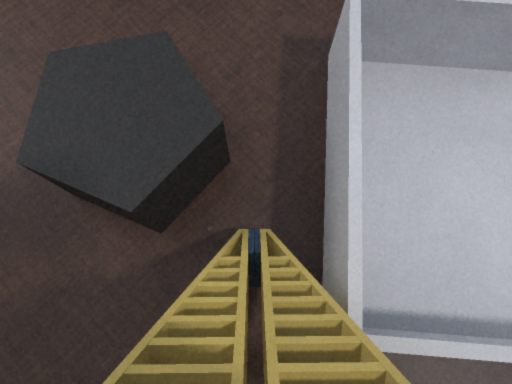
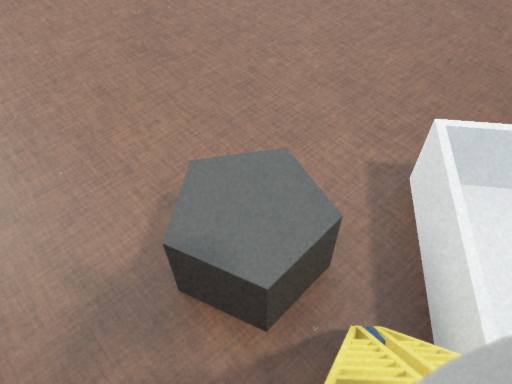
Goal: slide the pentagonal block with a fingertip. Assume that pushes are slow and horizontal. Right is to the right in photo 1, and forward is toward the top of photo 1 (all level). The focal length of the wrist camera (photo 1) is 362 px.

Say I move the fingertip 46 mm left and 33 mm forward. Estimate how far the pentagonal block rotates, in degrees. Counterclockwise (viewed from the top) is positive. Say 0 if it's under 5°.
-14
